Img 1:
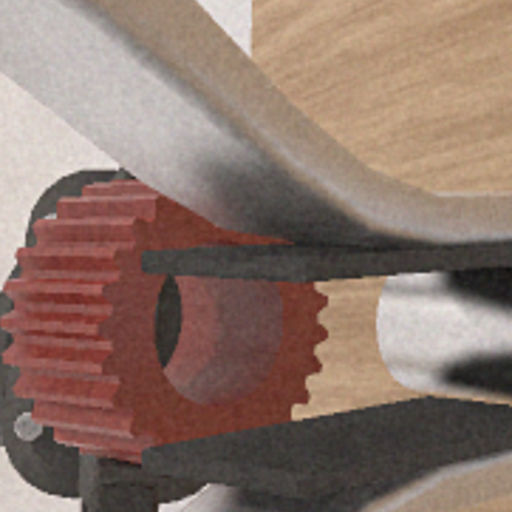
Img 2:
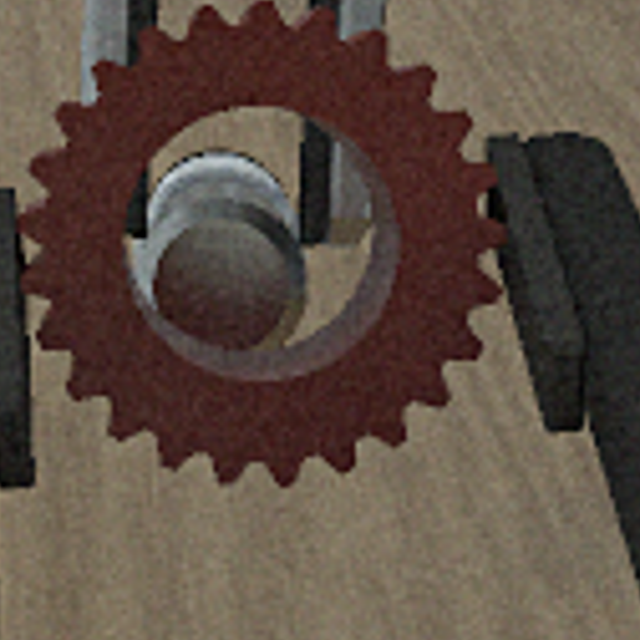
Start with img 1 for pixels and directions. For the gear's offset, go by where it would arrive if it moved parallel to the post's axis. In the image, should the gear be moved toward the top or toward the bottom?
Top
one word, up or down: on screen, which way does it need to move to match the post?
up
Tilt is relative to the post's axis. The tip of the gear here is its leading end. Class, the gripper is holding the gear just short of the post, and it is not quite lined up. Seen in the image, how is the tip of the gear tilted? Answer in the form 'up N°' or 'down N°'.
up 2°
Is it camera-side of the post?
Yes.
